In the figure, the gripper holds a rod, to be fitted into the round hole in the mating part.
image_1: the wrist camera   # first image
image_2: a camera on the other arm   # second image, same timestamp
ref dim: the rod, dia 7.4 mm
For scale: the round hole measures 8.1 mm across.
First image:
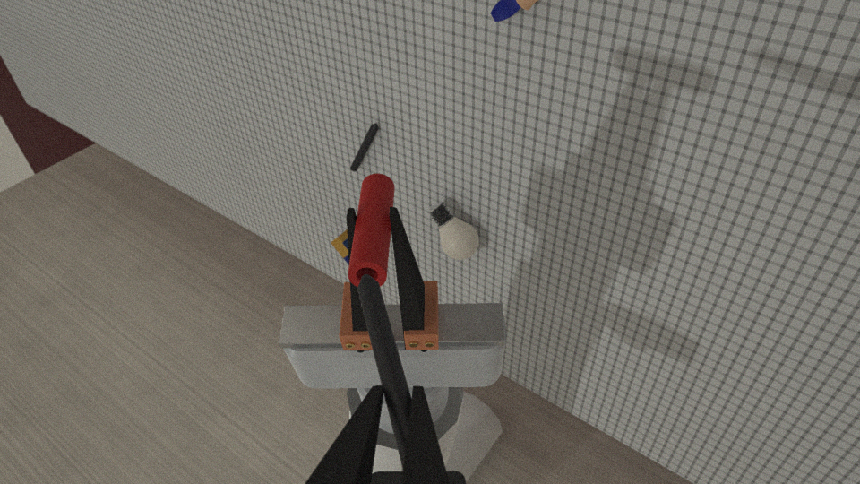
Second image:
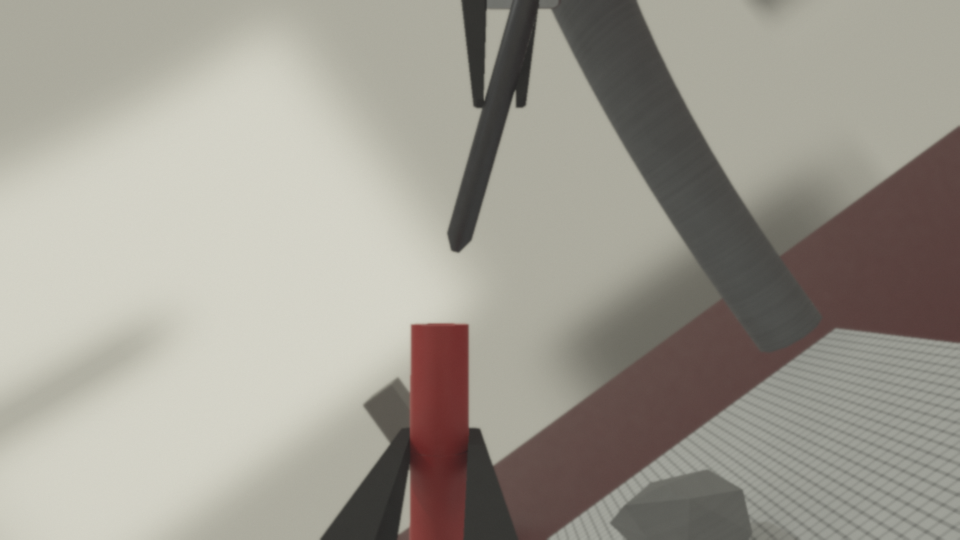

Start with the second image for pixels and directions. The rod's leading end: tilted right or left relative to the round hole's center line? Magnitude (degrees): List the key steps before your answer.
Leading end at (454, 251)
50 mm back along its center line: (505, 76)
If it were straight, that would be at (455, 76)
The difference has a component of 48.4 px right
At about 3.58 px/mm, that's 48.4 / 3.58 = 13.5 mm
Its back end leans asin(13.5 / 50) = 16° that way, so its leading end points left
Answer: Left, 16°
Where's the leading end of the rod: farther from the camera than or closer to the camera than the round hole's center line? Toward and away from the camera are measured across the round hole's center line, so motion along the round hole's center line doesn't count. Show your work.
The second image: leading end at (454, 251), round hole at (439, 324)
The first image: leading end at (365, 276), round hole at (367, 275)
Let g be the gap along the axis, d the offset away from the second image's camera, and s the offset to the right in the second image
s ≈ 4.0 mm
In the second image it looks 20.4 mm out along the axis: 1.0 g + 0.04 d = 20.4
In the first image it looks 0.3 mm out along the axis: 0.71 g - 0.68 d - 0.16 s = 0.3
Solving: g = 19.6 mm, d = 19.1 mm
Answer: Farther
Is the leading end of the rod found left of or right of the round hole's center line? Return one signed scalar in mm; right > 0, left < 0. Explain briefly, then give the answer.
Leading end at (454, 251), round hole at (439, 324)
Gap along the axis ≈ 19.6 mm
Pushed straight in, it lands at (454, 321)
Its miss has a component of 15.1 px right
Scale that way ≈ 3.75 px/mm
Offset = 15.1 / 3.75 = 4.0 mm
Answer: +4.0
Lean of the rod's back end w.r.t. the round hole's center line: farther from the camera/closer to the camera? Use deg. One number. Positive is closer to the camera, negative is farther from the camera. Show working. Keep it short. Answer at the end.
If it were straight, the rod would be seen about 94° from end-on
It's seen about 84° from end-on
Its back end leans 94 - 84 = 10° closer to the camera, so its leading end points farther from the camera
Answer: +10
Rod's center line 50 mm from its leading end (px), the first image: (402, 413)
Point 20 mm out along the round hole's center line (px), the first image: (362, 315)
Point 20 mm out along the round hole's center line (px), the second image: (439, 245)
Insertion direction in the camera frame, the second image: [0.00, 1.00, -0.03]
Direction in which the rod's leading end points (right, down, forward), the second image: [-0.28, 0.95, 0.13]
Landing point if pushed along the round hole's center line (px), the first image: (370, 237)
